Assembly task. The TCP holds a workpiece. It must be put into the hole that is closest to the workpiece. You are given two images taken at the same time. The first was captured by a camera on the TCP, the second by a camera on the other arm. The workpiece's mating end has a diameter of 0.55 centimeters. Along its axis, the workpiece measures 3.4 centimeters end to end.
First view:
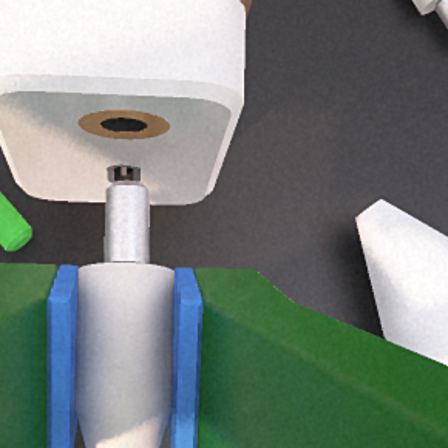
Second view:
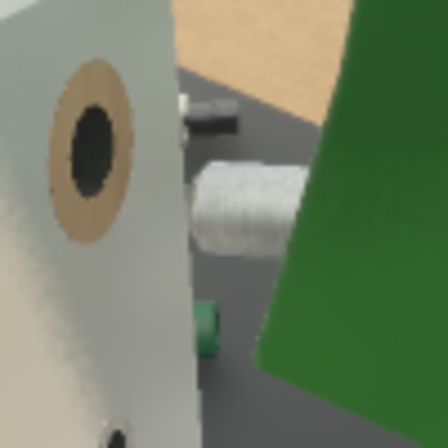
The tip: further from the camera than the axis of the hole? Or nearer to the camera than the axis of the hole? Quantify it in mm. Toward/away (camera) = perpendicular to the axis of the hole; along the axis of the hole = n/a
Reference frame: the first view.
Further, 3.2 mm

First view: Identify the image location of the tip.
(128,184)

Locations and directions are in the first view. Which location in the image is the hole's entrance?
(124,125)

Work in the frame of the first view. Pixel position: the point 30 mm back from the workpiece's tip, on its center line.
(122,427)

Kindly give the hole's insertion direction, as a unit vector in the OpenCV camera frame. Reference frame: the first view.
[0.03, -0.99, 0.10]

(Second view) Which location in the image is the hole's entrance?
(91,151)

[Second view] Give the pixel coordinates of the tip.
(199,206)

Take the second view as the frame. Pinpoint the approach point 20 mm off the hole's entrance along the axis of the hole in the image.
(406,175)

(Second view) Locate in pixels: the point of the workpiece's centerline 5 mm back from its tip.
(277,212)

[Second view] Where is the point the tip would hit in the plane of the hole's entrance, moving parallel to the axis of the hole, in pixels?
(101,198)

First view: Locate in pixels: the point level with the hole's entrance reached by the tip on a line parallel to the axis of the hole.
(129,133)

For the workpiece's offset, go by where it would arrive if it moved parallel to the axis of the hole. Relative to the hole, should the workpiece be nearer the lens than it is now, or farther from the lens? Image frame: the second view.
Nearer

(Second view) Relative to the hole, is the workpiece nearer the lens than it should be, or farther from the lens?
Farther
